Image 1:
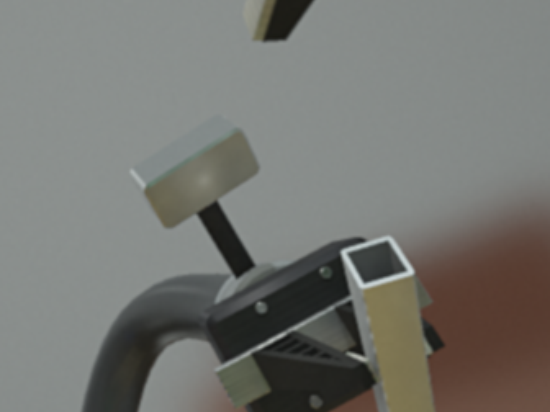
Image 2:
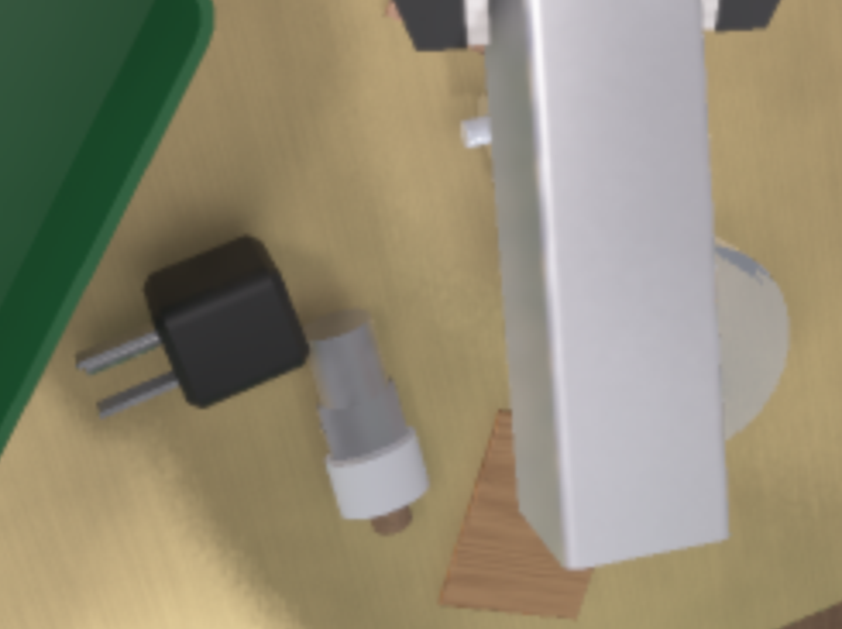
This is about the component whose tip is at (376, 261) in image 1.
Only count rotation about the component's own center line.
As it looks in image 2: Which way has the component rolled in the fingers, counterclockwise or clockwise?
Counterclockwise

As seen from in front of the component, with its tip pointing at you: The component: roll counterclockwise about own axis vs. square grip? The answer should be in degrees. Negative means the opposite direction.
-14

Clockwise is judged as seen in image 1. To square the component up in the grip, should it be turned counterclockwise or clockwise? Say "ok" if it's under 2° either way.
Counterclockwise

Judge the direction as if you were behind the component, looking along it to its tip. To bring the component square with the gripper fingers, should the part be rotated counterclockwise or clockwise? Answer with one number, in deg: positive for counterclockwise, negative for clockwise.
-14
